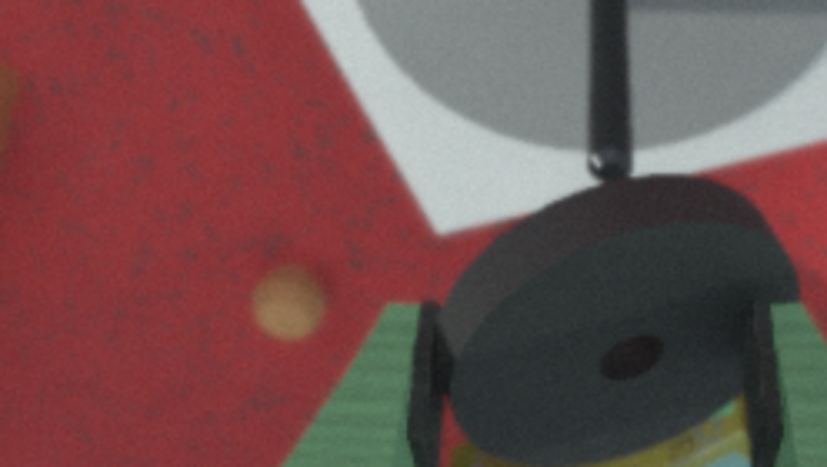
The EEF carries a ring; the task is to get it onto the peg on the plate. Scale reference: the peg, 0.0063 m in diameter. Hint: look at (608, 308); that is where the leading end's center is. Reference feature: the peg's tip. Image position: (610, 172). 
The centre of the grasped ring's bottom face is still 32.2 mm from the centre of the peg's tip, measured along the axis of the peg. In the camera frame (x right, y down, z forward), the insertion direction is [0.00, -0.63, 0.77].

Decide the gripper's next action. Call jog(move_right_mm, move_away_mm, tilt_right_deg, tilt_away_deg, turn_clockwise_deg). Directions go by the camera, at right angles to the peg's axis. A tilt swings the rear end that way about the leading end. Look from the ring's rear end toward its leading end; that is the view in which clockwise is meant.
jog(0.4, 9.5, -19, -2, 0)

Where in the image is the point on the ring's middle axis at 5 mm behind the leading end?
(625, 343)

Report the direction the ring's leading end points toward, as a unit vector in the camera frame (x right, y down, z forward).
[-0.33, -0.62, 0.71]

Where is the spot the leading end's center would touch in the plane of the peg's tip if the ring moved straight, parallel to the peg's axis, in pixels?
(606, 117)

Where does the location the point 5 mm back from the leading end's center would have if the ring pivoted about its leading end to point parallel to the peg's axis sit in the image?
(609, 344)

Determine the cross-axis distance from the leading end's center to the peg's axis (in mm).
9.5 mm
